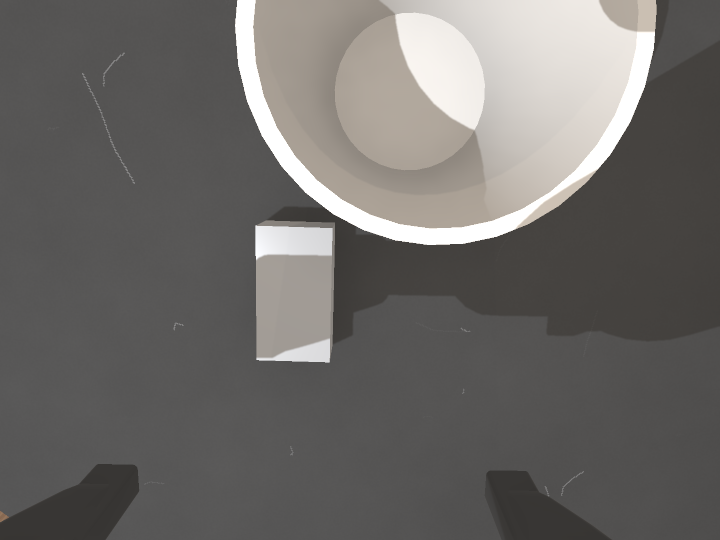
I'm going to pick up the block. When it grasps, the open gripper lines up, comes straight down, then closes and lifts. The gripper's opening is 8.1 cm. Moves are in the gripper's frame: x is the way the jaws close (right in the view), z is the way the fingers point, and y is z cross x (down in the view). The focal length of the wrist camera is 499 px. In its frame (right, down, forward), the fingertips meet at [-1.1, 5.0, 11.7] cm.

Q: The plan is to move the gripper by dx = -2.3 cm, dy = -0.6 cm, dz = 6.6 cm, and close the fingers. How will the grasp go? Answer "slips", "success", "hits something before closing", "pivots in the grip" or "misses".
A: slips

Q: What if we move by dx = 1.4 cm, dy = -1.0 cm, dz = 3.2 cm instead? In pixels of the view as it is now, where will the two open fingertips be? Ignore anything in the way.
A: [230, 382] and [506, 386]

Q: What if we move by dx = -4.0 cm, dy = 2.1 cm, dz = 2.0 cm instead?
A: [33, 499] and [320, 503]

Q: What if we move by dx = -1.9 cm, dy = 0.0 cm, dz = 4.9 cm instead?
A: [146, 387] and [390, 391]
